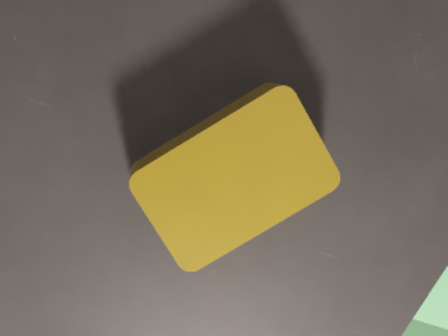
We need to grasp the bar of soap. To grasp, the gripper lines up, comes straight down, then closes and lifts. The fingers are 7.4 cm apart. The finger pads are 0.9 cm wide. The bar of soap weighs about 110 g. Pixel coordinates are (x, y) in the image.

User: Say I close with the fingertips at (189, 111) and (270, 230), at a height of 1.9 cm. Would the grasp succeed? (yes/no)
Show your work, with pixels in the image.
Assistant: Way in: clear.
The fingers overlap it by 0.8 cm from their tips.
Width at the pads: 5.9 cm
Once gripped, the pads press on it head-on.
Weight: about 110 g
Center of mass: (231, 175), 0.1 cm horizontally from the middle of where it's gripped
The pads can hold that.
Answer: yes
